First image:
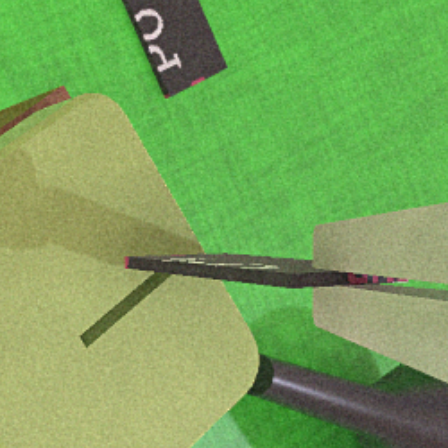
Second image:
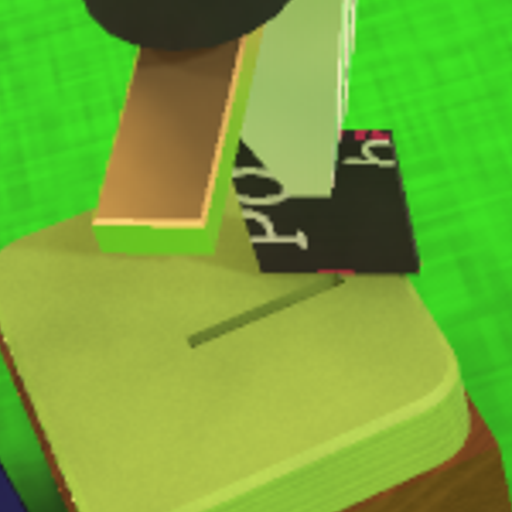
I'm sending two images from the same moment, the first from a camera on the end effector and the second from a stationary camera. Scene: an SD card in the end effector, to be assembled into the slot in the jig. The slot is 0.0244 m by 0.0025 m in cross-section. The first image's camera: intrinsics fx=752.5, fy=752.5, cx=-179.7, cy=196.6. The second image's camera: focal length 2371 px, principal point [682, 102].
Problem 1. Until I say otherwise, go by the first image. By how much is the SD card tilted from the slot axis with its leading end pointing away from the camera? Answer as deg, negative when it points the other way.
-2
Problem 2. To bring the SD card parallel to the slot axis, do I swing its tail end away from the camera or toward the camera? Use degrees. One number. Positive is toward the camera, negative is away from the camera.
2
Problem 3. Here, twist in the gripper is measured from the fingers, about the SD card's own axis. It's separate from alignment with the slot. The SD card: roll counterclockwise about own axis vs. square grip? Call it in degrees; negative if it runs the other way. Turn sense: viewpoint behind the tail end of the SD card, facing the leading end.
0
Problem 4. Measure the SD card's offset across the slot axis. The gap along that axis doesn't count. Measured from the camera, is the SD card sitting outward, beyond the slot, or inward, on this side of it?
Outward
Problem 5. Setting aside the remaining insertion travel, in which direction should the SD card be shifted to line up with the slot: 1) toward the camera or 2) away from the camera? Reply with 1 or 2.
1
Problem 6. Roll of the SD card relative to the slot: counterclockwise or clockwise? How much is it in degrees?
Clockwise, 31°
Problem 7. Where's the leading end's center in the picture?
[176, 260]
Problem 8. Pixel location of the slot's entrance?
[129, 302]
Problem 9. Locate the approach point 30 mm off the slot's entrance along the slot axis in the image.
[278, 307]
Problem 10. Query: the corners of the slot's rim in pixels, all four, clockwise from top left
[79, 336], [169, 259], [176, 270], [86, 348]
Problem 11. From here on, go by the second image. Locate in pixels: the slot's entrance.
[266, 309]
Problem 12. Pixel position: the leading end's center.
[341, 268]
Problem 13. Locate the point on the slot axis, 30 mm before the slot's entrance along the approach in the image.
[223, 167]
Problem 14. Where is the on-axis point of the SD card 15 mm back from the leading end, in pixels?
[325, 208]
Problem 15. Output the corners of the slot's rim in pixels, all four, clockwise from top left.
[185, 337], [338, 271], [345, 282], [191, 348]
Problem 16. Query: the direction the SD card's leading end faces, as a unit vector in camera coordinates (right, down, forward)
[0.05, 0.64, 0.77]
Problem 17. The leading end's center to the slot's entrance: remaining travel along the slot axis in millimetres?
1 mm
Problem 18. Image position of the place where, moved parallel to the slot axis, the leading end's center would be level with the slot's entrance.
[342, 273]
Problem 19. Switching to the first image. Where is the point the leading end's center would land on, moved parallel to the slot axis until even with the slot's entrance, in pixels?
[172, 260]
